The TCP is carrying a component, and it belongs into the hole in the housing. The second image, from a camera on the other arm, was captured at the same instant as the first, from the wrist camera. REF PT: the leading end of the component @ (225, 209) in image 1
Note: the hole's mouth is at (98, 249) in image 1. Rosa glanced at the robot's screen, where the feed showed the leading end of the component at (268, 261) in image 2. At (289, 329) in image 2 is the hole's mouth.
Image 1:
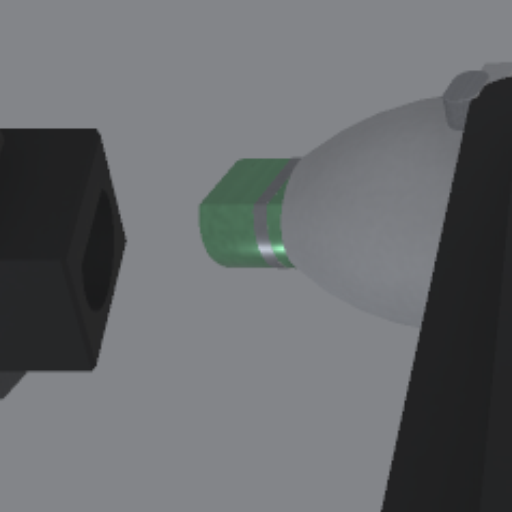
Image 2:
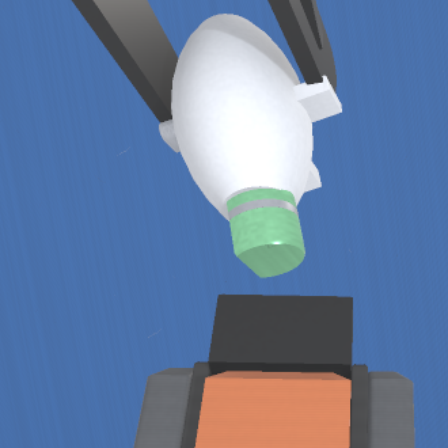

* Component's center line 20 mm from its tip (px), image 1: (431, 210)
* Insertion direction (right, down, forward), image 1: [-1.00, 0.00, -0.03]
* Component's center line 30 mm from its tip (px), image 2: (237, 86)
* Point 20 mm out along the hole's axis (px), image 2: (299, 208)
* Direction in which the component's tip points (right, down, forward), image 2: [0.21, 0.89, -0.41]
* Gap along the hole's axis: 11.8 mm
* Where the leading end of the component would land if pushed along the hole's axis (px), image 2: (260, 335)
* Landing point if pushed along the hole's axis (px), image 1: (94, 209)

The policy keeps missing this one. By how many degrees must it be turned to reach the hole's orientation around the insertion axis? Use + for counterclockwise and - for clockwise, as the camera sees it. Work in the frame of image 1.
18°

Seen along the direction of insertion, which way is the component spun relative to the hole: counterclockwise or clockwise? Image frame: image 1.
It's spun clockwise.

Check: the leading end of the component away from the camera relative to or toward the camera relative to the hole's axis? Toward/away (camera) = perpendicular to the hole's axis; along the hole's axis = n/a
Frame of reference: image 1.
Toward

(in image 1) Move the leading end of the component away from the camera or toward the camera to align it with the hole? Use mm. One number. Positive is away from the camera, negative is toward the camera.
1.9

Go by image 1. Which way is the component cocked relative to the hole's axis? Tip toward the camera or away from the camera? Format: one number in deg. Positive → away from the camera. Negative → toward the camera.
17

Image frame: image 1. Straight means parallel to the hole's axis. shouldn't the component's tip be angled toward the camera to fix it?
yes
